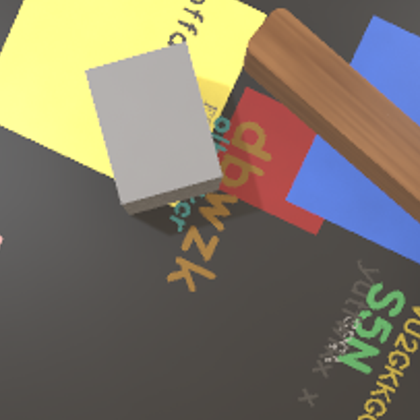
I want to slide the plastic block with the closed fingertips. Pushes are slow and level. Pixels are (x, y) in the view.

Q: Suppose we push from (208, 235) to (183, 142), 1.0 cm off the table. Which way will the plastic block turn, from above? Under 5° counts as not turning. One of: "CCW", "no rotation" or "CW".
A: CCW
